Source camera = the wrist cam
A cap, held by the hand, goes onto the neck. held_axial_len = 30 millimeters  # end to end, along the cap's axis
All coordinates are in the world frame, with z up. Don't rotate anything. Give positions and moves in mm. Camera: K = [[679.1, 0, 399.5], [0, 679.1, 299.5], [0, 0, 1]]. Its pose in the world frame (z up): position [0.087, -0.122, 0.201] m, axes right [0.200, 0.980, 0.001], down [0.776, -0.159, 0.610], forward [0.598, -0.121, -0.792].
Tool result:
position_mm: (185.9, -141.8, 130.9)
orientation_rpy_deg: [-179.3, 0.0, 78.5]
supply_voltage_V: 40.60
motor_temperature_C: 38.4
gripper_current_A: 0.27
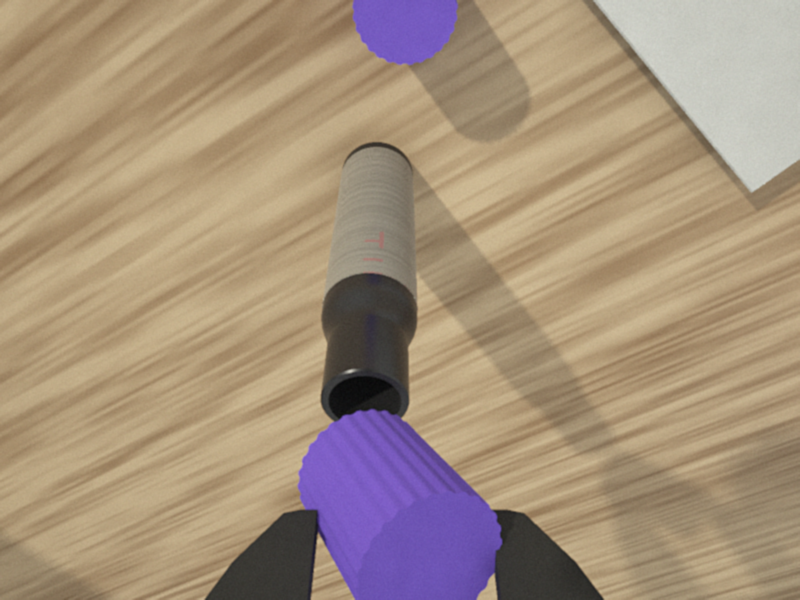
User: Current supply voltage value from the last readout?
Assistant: 40.60 V

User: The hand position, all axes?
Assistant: (185.9, -141.8, 130.9)

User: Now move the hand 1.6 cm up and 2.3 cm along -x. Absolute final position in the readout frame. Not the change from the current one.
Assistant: (162.9, -141.8, 146.9)
